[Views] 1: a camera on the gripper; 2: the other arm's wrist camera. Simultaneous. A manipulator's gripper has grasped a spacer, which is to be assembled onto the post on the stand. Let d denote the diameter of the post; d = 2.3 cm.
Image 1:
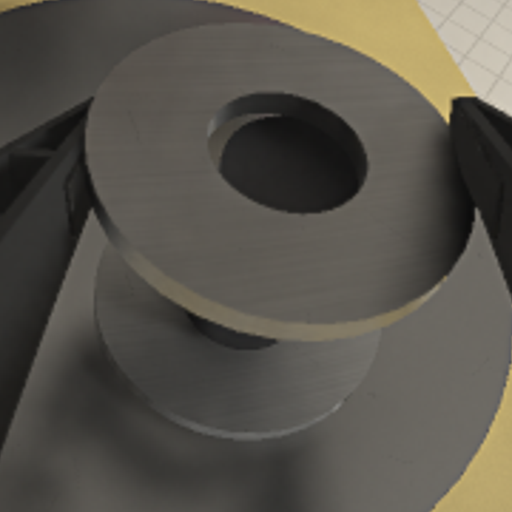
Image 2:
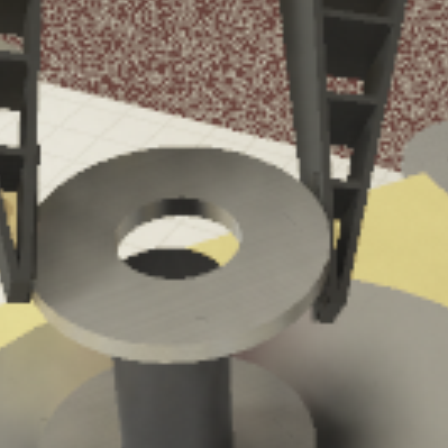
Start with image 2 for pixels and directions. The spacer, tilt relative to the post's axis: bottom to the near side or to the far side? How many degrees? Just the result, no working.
4° to the far side
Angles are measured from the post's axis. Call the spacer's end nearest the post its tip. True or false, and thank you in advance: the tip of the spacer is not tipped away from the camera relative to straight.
False
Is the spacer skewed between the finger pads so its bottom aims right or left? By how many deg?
Can't tell exactly from this view: somewhere between 10° left and 23° right. I'd look again from closer, or from another side.
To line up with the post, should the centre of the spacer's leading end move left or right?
Left
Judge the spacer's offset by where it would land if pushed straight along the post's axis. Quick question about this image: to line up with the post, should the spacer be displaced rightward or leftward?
It should be displaced leftward.
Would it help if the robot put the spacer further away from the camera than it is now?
No
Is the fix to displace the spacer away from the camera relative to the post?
No
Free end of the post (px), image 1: (295, 172)
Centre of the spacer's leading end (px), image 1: (281, 169)
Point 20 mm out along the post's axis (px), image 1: (331, 83)
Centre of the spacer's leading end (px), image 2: (179, 255)
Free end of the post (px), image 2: (165, 283)
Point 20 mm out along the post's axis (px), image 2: (158, 196)
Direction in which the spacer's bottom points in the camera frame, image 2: [-0.04, 0.76, 0.65]
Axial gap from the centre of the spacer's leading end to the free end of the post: 4 mm
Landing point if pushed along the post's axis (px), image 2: (180, 271)
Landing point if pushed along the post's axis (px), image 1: (275, 185)
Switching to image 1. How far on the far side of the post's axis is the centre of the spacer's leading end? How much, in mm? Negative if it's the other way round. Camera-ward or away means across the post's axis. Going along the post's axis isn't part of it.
-4
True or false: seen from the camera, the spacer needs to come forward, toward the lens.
False
